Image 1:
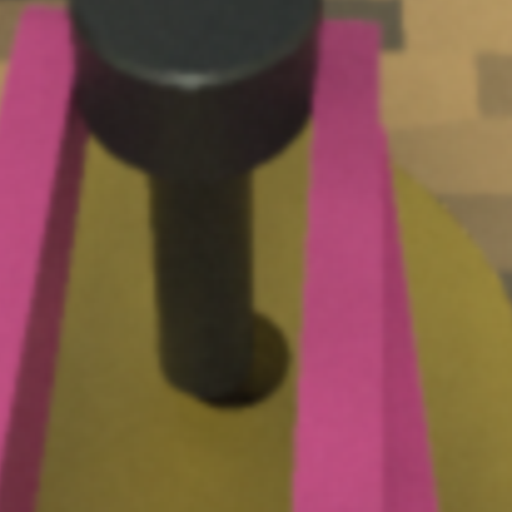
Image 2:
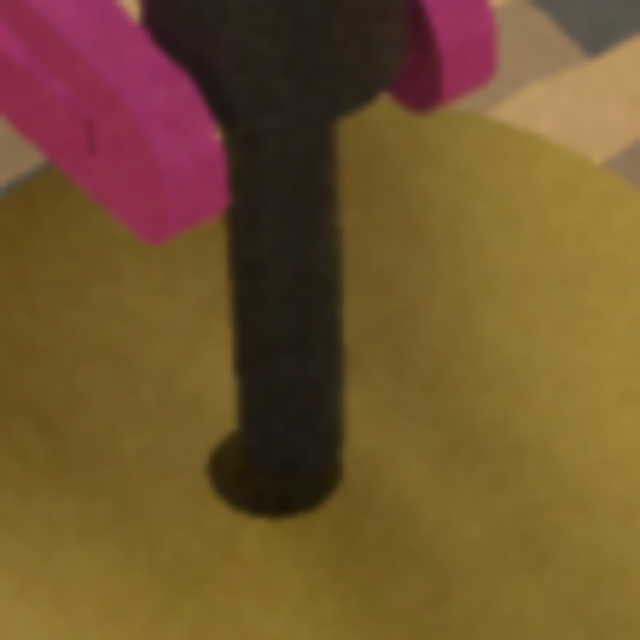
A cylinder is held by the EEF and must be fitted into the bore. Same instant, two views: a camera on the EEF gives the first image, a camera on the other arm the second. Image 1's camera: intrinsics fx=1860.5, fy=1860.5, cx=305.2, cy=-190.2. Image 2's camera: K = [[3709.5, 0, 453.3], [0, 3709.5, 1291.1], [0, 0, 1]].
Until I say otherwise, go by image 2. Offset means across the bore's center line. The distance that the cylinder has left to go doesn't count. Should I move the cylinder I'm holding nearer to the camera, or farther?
I should move it nearer.

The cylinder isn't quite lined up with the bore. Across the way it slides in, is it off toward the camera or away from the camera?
away

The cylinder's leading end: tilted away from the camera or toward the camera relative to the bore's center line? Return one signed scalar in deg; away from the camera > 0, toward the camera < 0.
0

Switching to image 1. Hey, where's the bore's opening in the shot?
[231, 357]

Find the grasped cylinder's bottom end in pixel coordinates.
[205, 355]

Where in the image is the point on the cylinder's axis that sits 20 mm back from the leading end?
[201, 199]

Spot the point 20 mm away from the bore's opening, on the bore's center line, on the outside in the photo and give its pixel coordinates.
[230, 203]

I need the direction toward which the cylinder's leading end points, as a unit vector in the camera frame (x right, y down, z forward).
[-0.02, 0.74, 0.67]

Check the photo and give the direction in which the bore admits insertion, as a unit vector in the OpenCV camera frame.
[-0.02, 0.74, 0.67]

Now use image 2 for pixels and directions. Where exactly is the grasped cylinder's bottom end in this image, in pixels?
[292, 435]

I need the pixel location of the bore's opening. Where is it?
[275, 468]

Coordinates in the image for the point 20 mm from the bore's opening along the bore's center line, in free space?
[264, 241]

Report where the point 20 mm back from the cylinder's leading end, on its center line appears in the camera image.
[282, 204]

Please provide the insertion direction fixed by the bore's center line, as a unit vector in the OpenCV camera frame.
[-0.01, 0.52, 0.85]

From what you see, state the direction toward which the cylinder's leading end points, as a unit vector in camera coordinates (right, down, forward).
[-0.01, 0.52, 0.85]

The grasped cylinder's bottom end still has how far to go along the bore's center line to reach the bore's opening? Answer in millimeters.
1 mm

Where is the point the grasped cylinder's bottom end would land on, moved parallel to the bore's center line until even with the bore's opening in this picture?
[293, 449]

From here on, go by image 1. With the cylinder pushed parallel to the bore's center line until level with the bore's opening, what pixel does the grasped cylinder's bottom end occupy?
[205, 364]

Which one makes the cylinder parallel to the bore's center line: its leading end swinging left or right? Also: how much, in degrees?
0 deg
